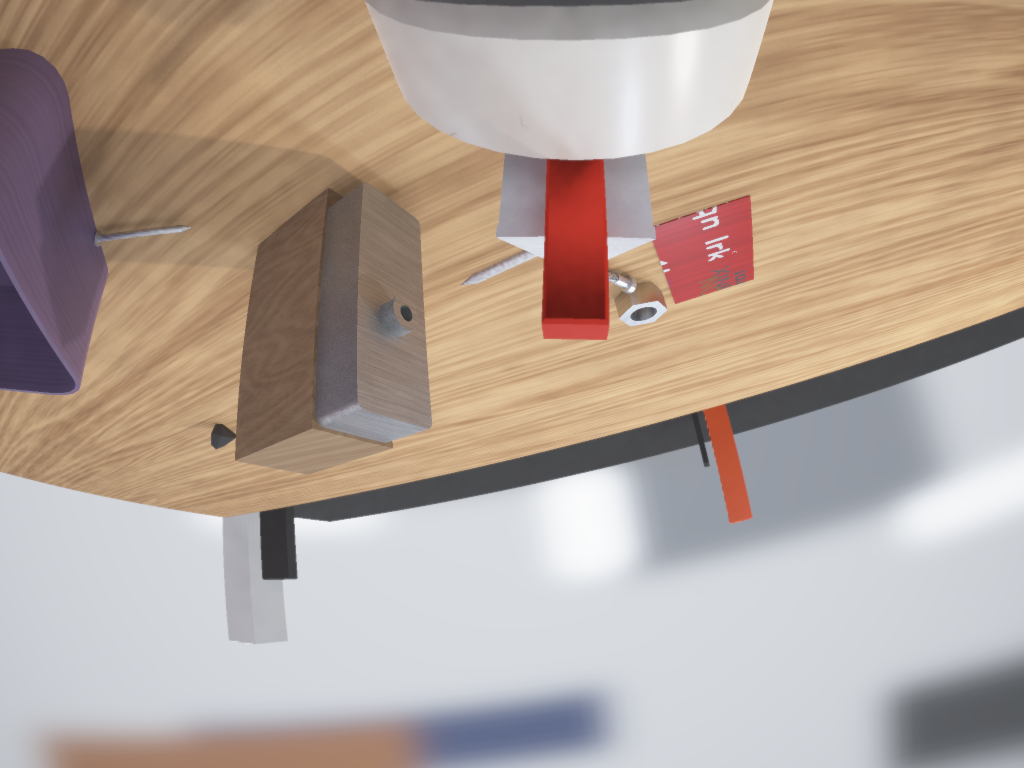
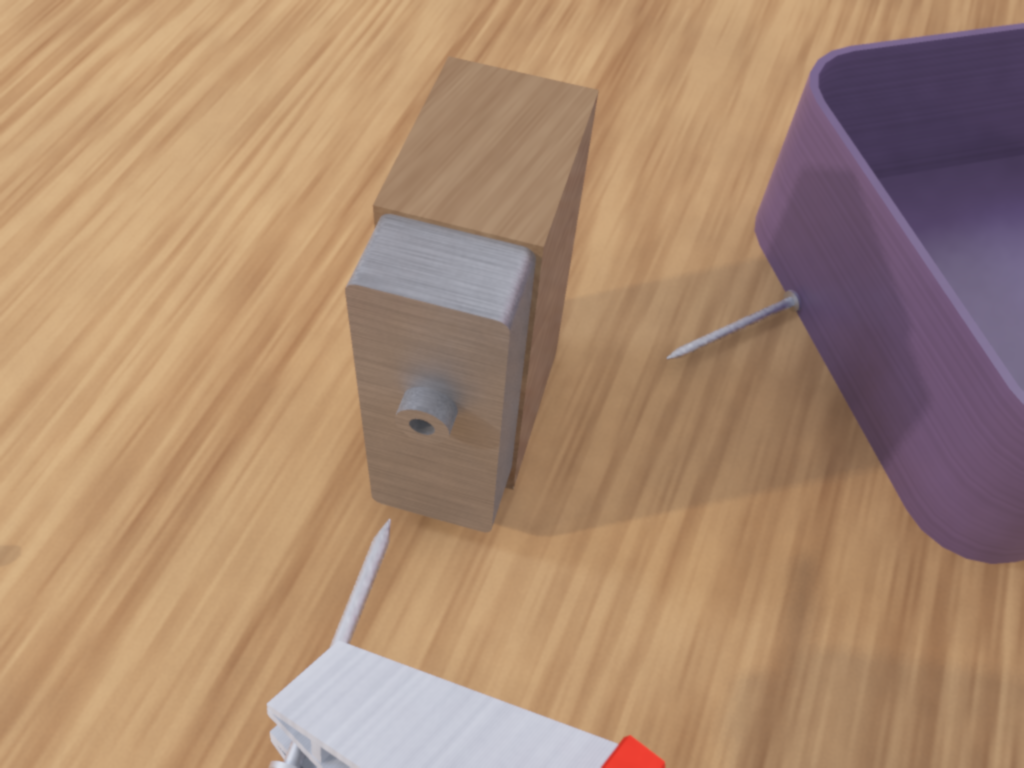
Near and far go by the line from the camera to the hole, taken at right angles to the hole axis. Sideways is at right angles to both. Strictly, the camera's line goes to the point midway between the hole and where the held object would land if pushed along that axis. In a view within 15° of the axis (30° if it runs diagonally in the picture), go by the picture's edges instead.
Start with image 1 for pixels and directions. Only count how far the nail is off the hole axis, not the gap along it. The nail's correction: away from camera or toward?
Away from the camera.
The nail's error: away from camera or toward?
Toward the camera.
